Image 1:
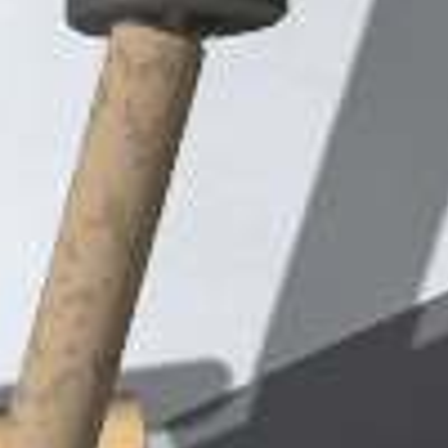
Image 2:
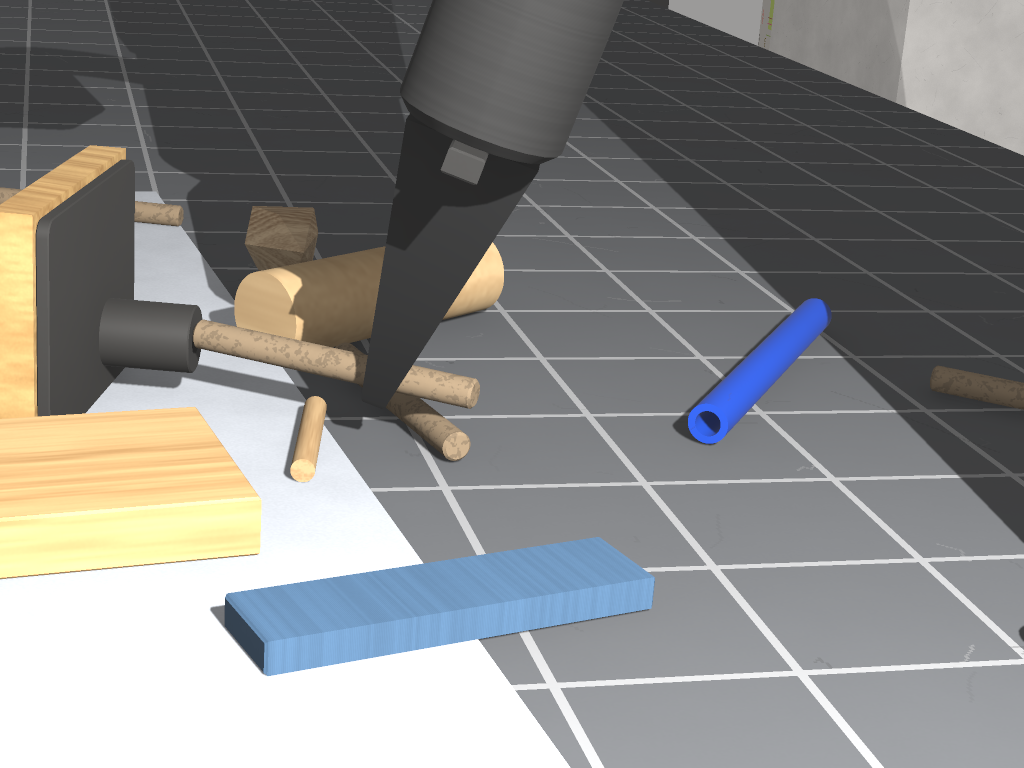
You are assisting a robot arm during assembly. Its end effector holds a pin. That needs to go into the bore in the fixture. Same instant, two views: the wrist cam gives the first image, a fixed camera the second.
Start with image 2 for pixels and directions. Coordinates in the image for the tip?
(198, 333)
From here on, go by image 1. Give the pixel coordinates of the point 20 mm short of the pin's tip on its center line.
(95, 273)
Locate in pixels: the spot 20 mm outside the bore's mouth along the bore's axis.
(183, 269)
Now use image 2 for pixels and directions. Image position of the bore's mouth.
(195, 339)
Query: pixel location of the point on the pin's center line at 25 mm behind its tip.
(283, 352)
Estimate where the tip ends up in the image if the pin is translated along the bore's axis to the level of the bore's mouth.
(194, 333)
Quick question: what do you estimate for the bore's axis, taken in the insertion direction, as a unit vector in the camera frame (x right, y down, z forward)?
[-1.00, -0.09, 0.03]
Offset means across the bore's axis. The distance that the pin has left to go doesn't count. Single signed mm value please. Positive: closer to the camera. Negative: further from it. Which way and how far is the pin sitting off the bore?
2.0
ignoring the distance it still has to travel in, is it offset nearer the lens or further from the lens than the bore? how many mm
nearer the lens, 2.0 mm
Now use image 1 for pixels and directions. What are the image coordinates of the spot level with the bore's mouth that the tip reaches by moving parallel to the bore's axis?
(161, 17)
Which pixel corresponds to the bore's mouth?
(176, 21)
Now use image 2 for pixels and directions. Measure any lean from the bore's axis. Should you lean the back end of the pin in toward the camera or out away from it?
away
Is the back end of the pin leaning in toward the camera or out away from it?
toward
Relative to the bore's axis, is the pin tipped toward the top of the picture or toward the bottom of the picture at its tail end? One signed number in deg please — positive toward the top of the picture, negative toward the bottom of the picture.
-7
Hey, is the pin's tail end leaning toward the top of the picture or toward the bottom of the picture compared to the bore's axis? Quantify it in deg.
Down, 7°
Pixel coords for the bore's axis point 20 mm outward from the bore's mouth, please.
(270, 345)
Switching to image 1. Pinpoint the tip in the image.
(161, 31)
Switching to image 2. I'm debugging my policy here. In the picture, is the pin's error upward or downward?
Upward
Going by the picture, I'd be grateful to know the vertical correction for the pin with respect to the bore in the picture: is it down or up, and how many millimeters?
Down, 1.6 mm
